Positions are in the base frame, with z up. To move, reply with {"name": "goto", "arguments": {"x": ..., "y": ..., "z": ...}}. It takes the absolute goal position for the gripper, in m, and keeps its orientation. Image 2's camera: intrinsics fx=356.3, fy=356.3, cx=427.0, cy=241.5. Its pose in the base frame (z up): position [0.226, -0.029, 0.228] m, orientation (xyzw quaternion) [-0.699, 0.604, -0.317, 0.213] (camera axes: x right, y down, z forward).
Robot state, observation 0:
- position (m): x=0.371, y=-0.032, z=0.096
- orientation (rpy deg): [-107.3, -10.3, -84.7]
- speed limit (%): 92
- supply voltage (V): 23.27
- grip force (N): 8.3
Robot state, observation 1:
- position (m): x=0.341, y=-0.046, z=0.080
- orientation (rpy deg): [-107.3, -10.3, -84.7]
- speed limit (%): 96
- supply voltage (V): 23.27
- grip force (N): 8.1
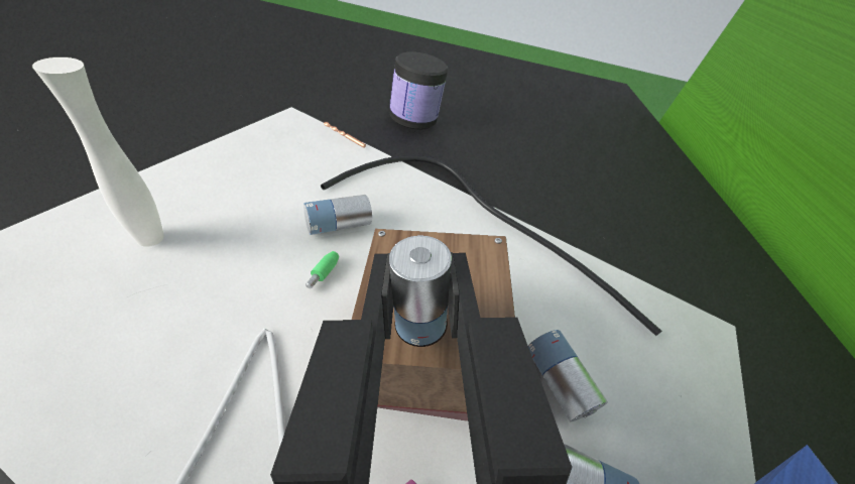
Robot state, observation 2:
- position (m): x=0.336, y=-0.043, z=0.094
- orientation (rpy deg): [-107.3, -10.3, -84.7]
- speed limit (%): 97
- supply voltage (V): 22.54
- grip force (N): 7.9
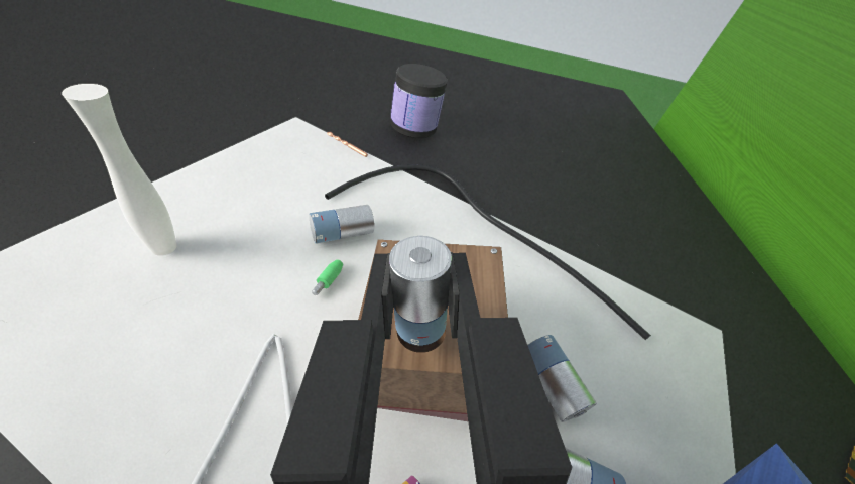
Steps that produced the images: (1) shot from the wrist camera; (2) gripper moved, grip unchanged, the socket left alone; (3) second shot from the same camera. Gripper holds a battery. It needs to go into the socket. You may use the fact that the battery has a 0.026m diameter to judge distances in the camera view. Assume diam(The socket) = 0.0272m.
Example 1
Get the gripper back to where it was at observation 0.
{"name": "goto", "arguments": {"x": 0.371, "y": -0.032, "z": 0.096}}
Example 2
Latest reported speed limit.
97%
